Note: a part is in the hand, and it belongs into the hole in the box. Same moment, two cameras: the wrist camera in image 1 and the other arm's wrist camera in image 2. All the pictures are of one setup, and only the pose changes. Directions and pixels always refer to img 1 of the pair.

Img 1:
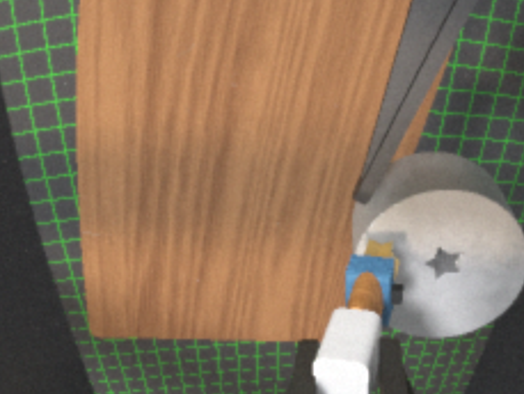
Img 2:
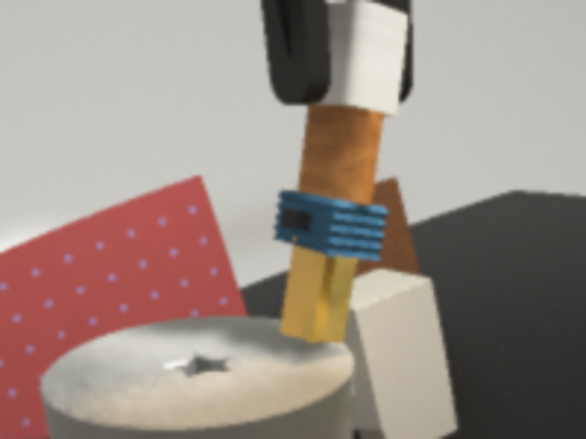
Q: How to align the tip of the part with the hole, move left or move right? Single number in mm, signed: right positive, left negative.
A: 18.9
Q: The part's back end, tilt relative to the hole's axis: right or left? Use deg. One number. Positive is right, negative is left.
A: -10.4
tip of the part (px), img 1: [381, 253]

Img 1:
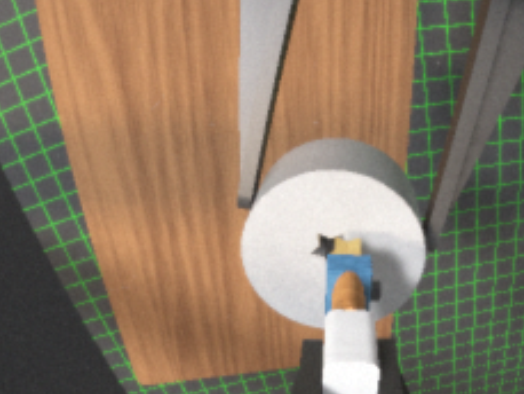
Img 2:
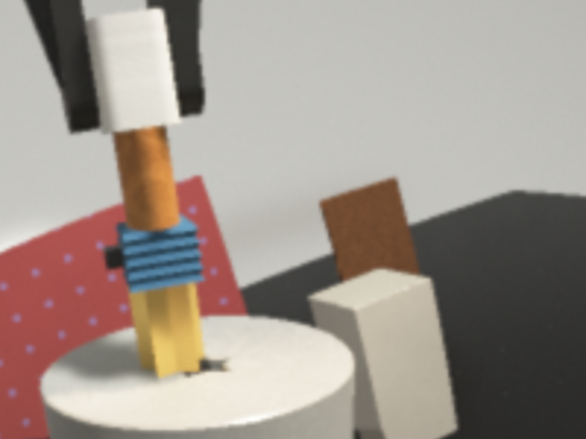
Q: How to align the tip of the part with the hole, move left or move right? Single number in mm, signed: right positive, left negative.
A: -4.9
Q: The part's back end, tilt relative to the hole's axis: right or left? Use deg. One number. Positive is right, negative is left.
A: 2.2
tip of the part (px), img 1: [346, 250]

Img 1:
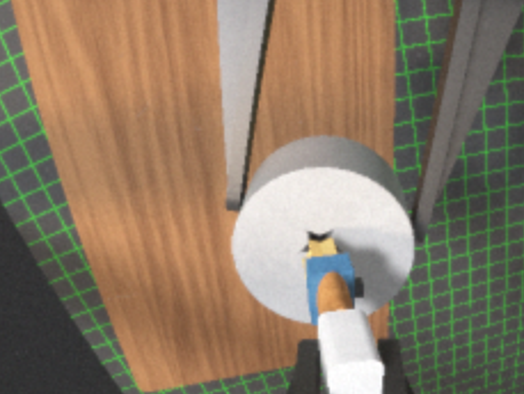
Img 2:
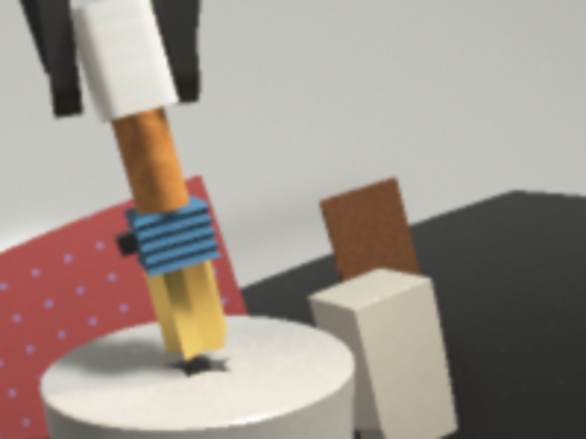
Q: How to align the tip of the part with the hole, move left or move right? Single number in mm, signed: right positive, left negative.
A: 0.0
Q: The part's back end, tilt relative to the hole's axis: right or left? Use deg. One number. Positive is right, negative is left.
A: 8.8
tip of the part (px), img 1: [320, 251]
